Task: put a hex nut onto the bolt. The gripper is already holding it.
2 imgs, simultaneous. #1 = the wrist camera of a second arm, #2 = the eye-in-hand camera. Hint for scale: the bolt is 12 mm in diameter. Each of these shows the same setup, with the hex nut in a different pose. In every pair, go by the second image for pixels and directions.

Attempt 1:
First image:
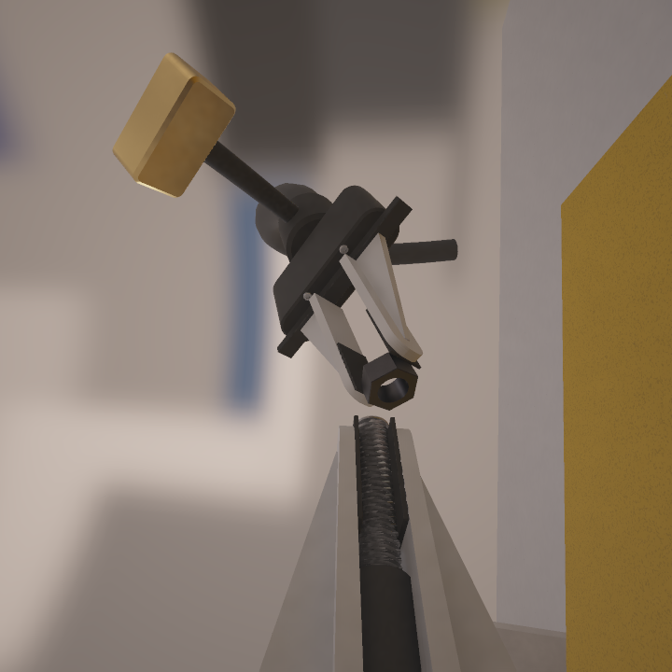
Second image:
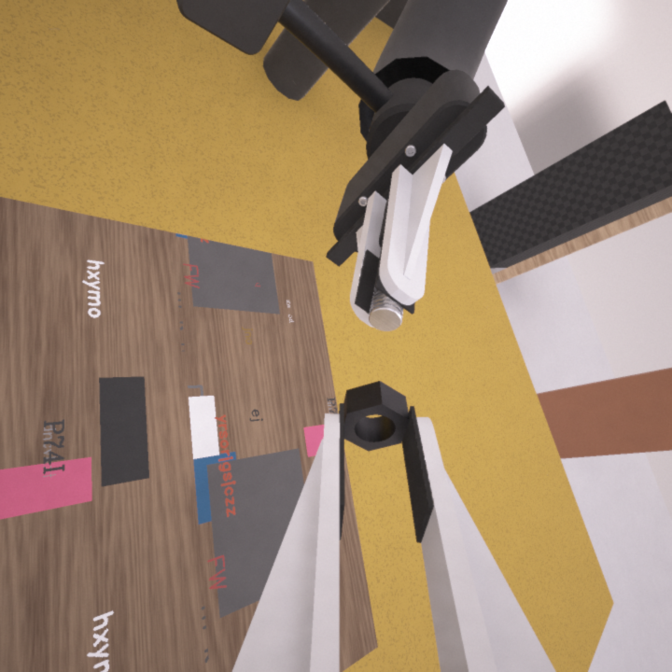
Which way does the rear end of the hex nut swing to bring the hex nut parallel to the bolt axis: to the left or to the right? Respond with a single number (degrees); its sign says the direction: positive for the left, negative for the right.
10.0
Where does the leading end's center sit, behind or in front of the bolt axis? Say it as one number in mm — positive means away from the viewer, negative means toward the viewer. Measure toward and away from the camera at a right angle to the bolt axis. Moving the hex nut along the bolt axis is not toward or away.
12.6
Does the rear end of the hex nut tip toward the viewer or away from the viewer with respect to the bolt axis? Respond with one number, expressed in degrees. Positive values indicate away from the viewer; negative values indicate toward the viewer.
-11.7
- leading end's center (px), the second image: [372, 404]
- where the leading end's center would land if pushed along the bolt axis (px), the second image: [382, 344]

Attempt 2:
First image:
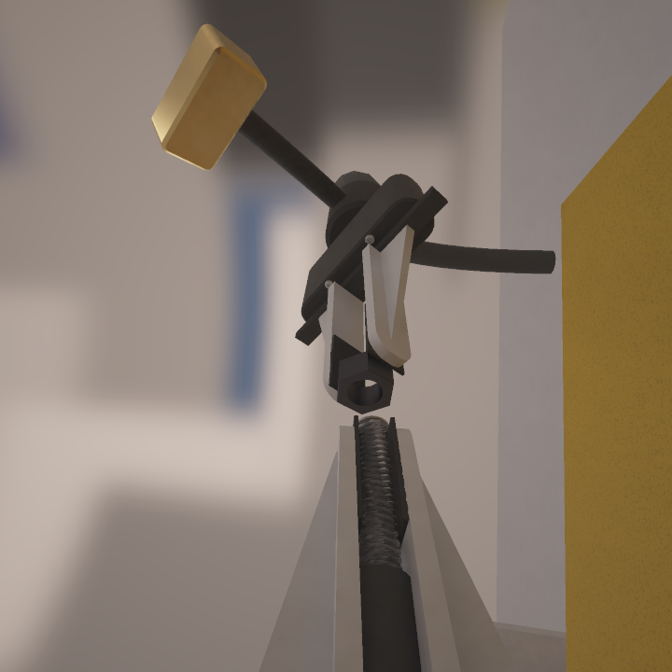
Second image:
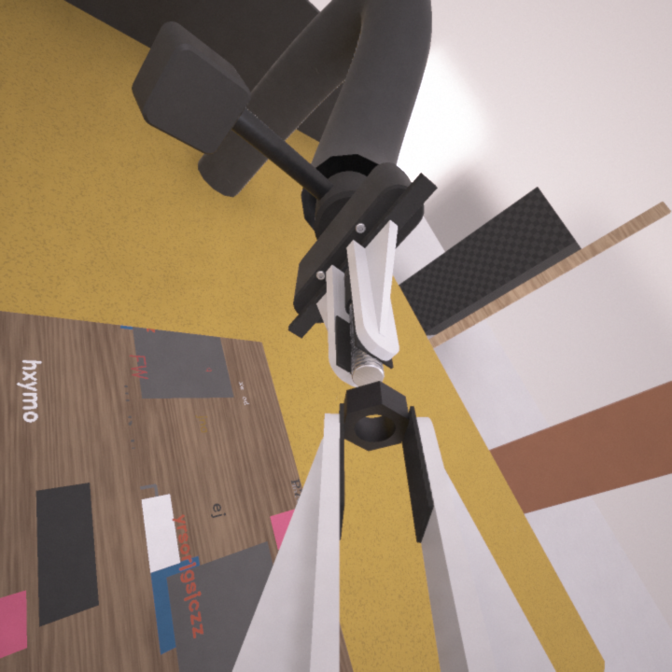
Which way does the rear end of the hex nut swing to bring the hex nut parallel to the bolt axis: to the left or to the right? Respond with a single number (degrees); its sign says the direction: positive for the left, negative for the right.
0.0
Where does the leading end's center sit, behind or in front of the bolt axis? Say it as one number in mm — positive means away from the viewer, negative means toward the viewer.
-1.9
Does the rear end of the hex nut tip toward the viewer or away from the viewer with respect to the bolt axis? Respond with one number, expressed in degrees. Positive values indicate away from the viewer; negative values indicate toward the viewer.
0.0
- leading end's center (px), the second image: [372, 404]
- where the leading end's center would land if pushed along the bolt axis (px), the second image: [370, 373]
